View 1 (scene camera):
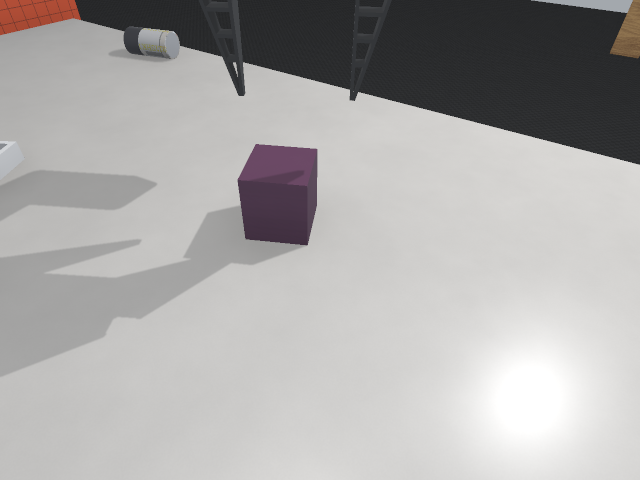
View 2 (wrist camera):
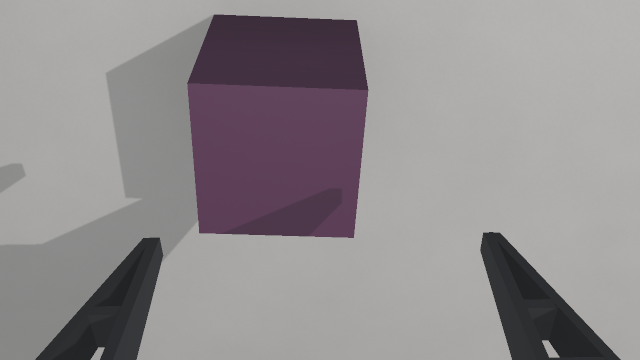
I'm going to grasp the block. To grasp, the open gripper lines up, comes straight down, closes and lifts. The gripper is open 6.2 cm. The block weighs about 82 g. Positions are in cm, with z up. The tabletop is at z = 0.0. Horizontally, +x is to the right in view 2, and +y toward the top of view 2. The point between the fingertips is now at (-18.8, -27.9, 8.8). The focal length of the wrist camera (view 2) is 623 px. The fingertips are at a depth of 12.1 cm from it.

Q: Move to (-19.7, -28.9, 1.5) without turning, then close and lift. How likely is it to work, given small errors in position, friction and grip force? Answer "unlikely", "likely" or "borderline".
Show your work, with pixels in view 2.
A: Open fingertips: (185, 115) and (391, 112)
Their height above the table: 1.5 cm
Way in: clear.
The fingers overlap it by 3.3 cm from their tips.
Width at the pads: 4.2 cm
Once gripped, the pads press on it head-on.
Weight: about 82 g
Center of mass: (281, 122), 0.2 cm horizontally from the middle of where it's gripped
The pads can hold that.
Answer: likely

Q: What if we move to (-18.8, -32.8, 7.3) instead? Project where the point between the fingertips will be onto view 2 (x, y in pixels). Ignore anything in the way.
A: (320, 352)

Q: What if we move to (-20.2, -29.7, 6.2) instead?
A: (259, 234)

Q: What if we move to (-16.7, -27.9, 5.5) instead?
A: (408, 153)

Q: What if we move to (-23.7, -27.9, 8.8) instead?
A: (64, 245)
